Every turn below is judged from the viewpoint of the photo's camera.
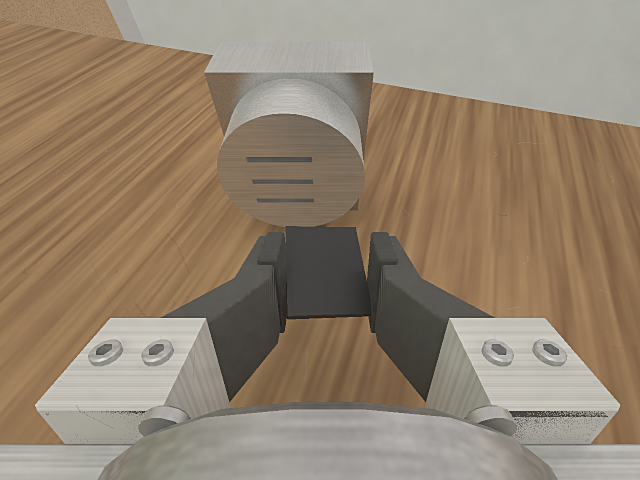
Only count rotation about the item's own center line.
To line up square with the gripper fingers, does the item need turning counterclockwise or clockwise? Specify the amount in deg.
Counterclockwise, 8 degrees
